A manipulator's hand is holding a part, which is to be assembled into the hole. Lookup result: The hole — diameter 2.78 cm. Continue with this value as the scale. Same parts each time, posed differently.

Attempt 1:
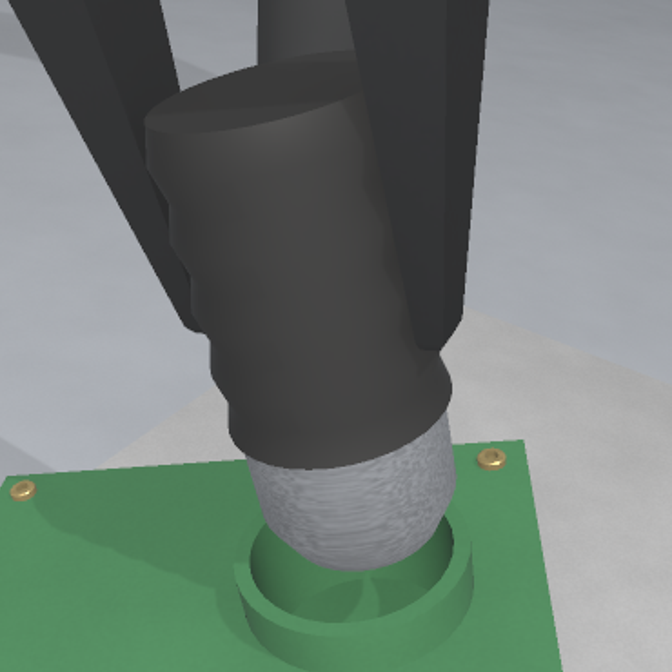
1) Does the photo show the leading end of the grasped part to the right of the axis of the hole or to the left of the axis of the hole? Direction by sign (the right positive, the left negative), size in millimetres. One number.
3
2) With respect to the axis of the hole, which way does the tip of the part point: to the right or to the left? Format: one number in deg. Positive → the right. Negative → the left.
3
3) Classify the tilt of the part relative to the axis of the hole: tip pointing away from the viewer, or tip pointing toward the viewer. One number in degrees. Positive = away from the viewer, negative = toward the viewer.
-1

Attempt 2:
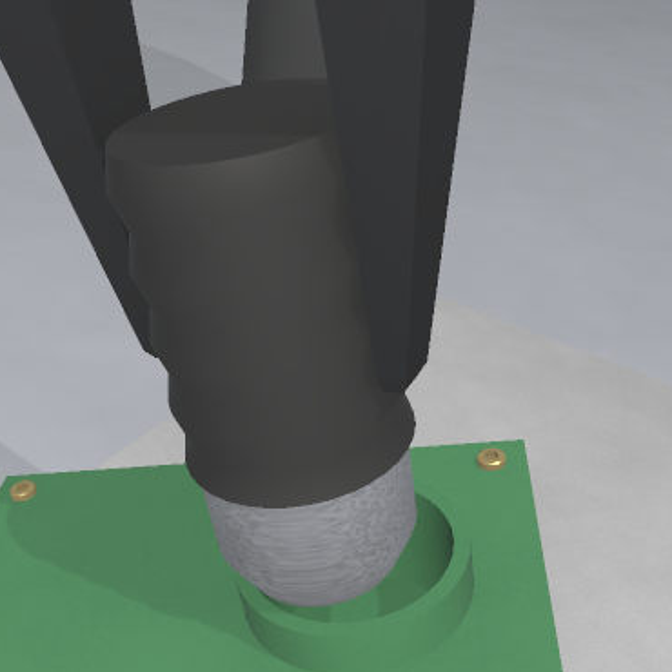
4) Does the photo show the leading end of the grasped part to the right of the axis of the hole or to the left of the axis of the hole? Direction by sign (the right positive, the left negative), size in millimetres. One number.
-4
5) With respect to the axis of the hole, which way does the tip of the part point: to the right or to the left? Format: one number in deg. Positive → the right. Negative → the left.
0
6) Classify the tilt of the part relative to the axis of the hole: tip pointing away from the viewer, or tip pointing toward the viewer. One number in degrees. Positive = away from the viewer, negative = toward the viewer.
0

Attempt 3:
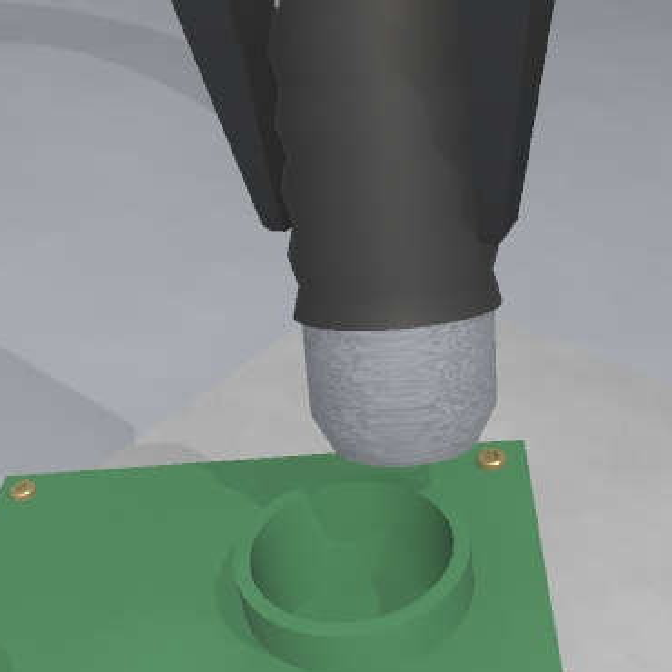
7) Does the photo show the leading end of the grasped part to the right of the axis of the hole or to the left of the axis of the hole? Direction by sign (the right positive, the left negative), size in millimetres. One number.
10
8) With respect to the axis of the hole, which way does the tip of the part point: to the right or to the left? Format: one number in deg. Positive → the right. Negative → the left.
-4
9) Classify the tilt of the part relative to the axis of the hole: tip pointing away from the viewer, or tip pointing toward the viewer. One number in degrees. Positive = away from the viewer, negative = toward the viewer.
-16

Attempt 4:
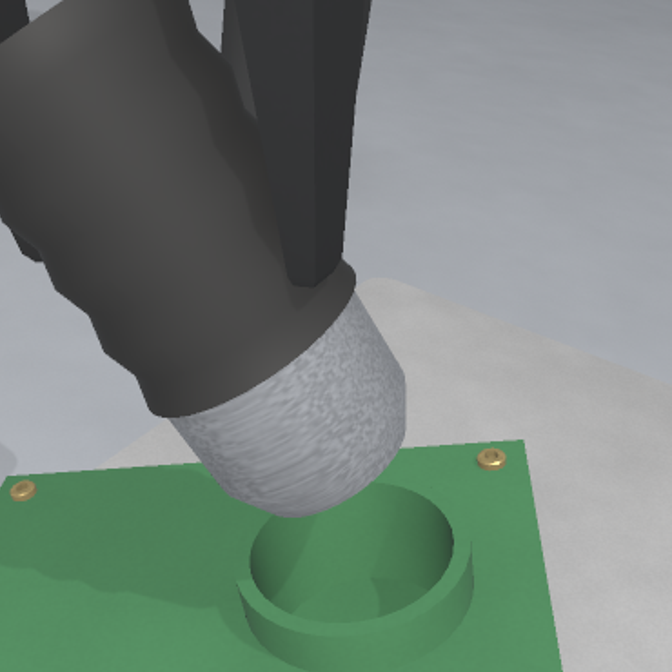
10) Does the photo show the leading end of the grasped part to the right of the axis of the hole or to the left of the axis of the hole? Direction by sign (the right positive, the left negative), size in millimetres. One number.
0
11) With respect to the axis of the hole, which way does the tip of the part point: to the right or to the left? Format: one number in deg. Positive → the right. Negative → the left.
21
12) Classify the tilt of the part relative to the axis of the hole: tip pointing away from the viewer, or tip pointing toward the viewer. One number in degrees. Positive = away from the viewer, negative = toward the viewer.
-5

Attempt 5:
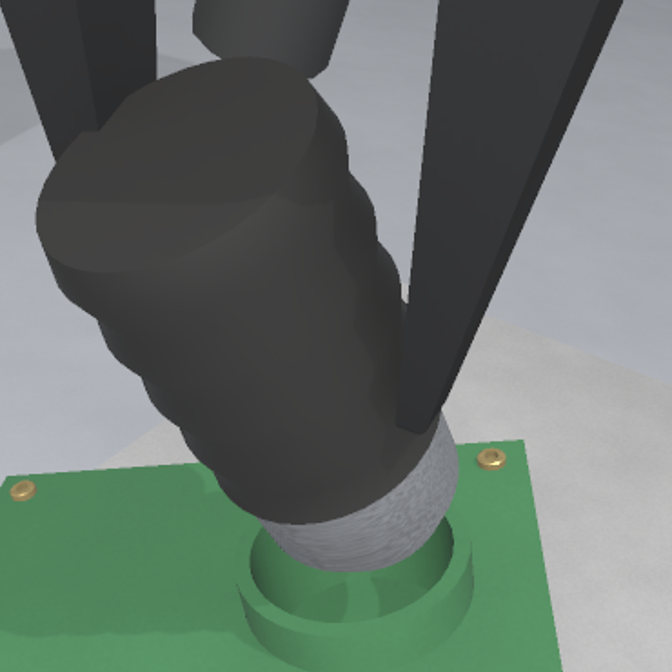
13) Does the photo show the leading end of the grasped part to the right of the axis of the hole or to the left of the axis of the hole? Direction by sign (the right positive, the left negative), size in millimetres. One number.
4
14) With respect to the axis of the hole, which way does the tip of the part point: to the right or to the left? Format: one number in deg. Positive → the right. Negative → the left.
12
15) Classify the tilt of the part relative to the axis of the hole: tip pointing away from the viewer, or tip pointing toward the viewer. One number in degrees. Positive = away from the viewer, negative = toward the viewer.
17

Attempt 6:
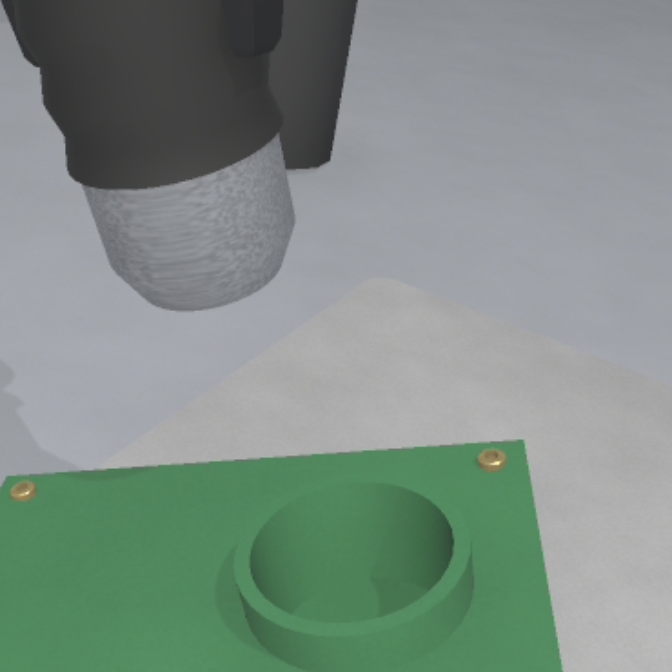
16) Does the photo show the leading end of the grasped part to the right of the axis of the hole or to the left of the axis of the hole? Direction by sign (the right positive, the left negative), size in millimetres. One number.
-11
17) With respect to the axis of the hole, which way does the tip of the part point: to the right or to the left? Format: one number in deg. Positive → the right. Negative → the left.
2
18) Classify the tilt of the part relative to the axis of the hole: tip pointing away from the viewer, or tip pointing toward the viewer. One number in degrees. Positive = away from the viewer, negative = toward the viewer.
5

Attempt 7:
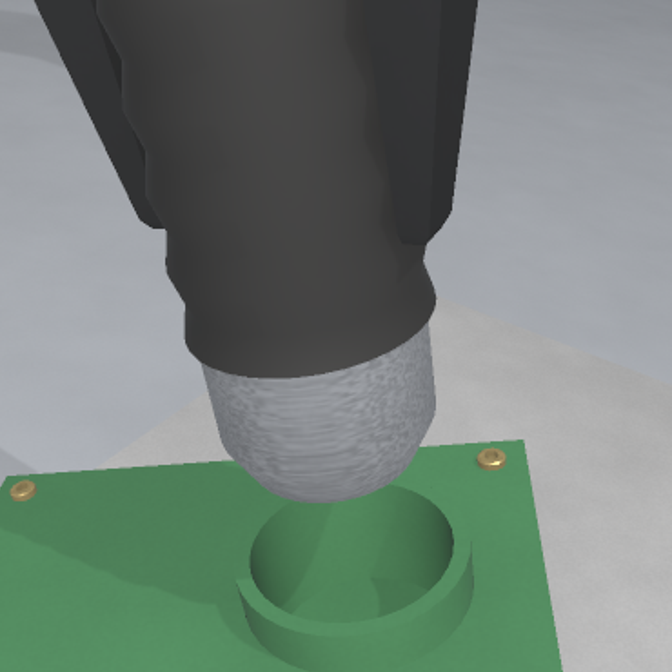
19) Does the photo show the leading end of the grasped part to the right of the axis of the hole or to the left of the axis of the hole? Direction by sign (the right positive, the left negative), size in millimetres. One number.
0
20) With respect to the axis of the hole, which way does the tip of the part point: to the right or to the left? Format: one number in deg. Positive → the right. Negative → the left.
0
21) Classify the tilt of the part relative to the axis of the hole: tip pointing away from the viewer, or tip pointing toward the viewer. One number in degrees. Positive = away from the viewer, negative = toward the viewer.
0

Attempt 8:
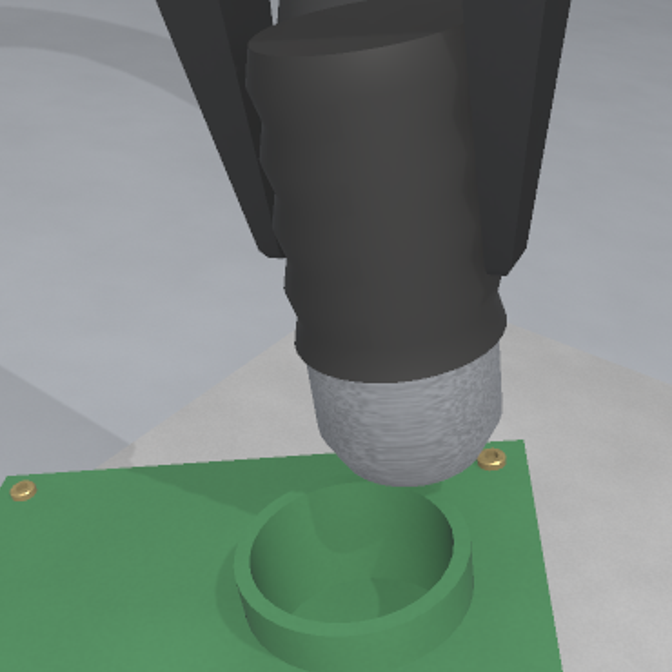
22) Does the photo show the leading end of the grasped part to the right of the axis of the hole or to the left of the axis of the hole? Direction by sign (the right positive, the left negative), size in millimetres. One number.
11
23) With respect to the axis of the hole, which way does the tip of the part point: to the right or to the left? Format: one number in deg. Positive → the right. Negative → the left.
0
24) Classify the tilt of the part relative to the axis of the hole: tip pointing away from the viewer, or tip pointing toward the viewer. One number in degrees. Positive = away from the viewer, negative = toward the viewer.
0
